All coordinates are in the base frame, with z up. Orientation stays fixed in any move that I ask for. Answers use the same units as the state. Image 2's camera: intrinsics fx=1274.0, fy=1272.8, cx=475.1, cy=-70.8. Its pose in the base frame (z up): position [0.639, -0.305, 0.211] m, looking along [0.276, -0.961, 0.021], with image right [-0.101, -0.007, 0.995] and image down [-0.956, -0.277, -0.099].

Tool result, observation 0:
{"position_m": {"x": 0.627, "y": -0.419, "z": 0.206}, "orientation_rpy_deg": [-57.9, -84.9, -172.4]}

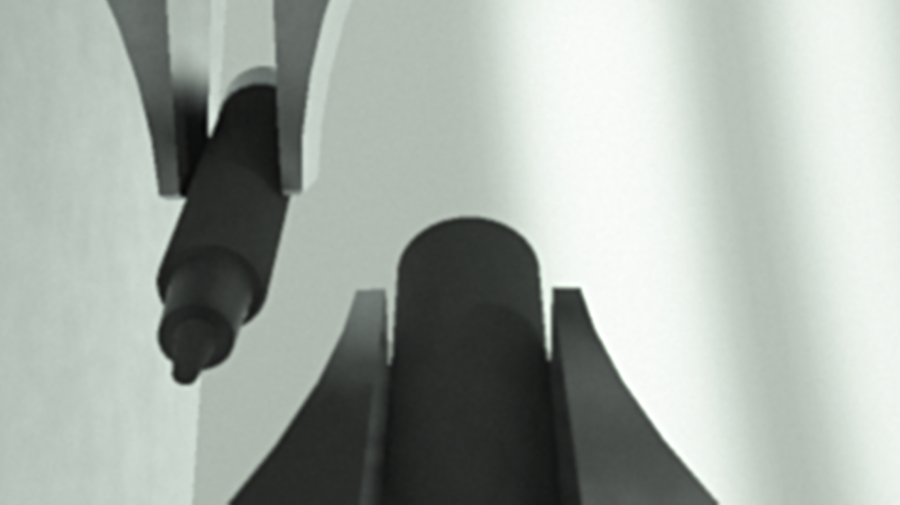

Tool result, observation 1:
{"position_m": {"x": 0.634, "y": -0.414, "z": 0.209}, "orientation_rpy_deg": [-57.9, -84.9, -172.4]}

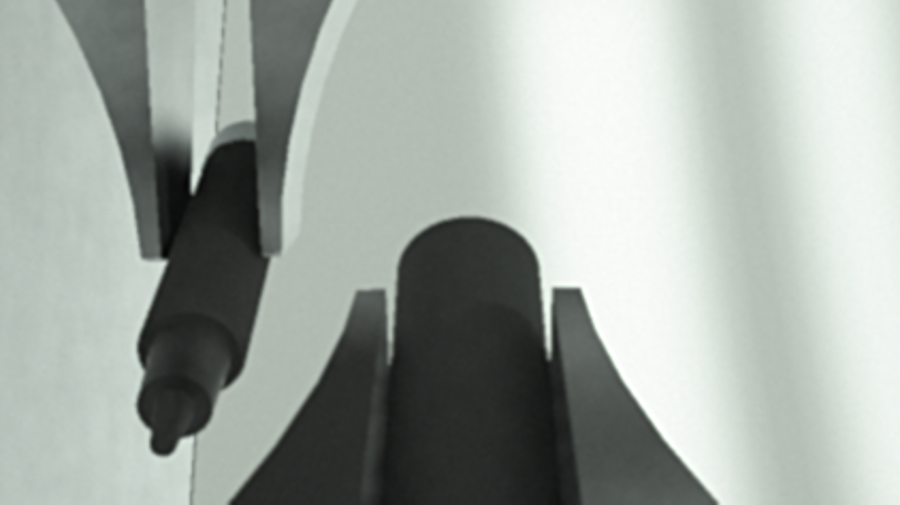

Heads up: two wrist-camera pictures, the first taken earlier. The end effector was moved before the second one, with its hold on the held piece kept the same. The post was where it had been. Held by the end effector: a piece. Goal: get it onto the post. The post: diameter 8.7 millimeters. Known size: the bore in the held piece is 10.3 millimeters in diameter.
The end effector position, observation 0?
{"x": 0.627, "y": -0.419, "z": 0.206}
